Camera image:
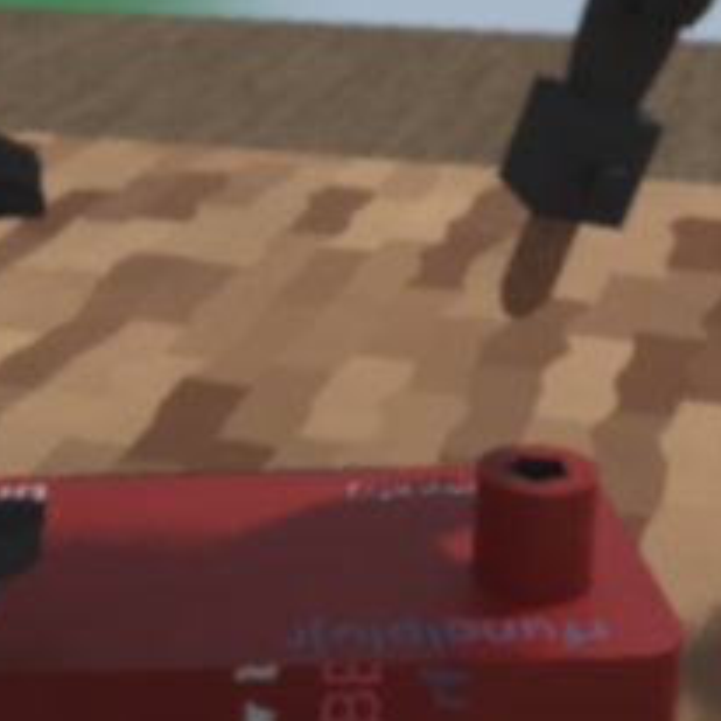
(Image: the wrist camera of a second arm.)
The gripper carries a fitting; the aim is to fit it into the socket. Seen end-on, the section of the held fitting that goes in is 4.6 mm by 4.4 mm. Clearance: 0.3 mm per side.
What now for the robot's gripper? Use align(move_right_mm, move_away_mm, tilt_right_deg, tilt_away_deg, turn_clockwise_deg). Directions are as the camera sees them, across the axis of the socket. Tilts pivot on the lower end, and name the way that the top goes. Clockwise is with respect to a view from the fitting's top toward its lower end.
align(2.7, -20.2, -17, 2, 13)
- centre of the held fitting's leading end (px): (513, 313)
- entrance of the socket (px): (537, 468)
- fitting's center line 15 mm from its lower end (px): (575, 161)
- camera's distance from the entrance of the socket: 15.3 cm
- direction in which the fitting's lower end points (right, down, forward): [-0.26, 0.86, 0.44]
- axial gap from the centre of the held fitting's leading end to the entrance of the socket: 6 mm
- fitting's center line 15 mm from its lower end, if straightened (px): (522, 150)
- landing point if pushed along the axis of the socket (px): (510, 374)
